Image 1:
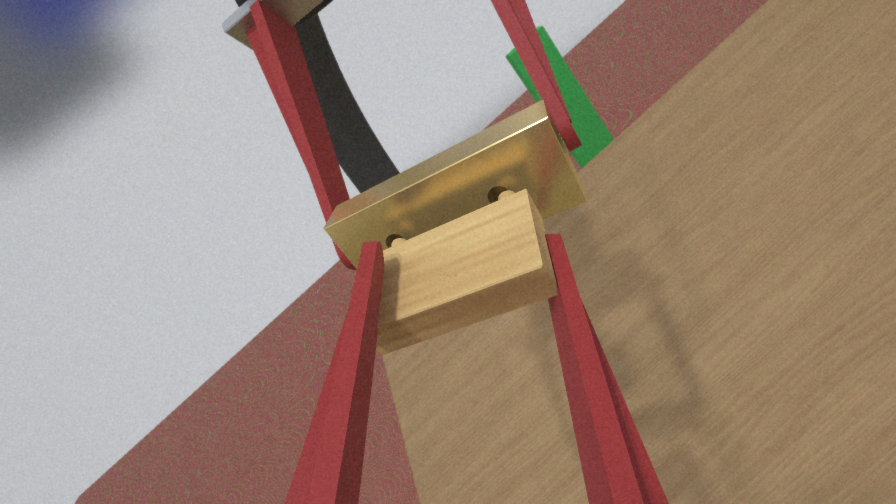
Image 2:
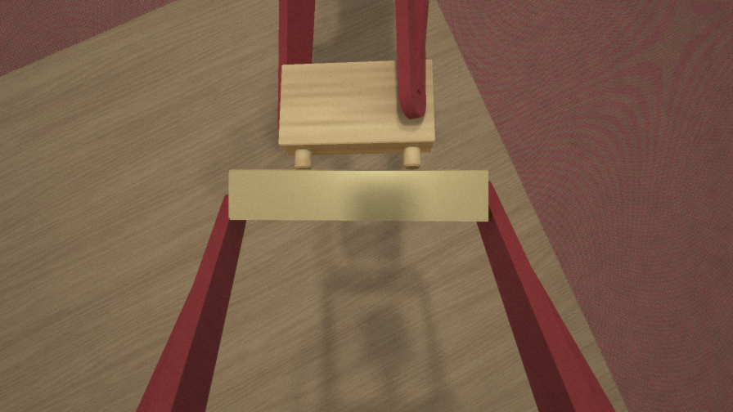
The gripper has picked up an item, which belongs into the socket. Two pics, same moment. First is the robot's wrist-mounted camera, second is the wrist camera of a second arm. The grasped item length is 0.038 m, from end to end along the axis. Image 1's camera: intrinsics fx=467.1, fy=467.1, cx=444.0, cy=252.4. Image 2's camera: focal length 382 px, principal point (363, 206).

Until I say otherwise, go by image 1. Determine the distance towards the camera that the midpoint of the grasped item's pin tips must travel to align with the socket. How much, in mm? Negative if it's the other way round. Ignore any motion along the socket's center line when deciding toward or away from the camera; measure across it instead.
-1.4
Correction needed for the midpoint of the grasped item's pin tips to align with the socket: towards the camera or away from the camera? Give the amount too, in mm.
1.4 mm away
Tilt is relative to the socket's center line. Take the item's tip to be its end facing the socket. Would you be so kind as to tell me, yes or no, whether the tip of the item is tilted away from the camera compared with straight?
No
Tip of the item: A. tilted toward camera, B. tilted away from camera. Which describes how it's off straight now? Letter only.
A
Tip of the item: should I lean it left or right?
Right.
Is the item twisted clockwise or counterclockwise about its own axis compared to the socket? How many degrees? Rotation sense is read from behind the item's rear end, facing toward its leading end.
1 deg clockwise
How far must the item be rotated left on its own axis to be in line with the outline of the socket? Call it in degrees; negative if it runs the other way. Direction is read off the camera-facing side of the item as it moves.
1
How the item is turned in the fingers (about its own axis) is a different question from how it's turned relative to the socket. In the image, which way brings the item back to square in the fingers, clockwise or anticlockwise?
clockwise
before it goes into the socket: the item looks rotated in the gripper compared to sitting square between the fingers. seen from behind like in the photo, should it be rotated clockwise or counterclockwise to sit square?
clockwise
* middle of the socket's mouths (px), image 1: (444, 220)
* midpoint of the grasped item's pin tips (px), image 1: (451, 221)
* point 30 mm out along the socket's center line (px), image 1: (433, 277)
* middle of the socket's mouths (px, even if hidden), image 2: (364, 174)
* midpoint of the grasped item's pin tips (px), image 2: (357, 168)
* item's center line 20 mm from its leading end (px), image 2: (357, 116)
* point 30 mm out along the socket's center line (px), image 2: (364, 90)
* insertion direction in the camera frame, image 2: [-0.01, 1.00, -0.01]
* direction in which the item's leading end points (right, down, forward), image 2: [0.00, 0.98, -0.19]
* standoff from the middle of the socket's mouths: 2.0 mm
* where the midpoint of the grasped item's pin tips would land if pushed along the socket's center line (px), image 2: (357, 174)
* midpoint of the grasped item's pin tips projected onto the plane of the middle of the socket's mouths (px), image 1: (452, 218)
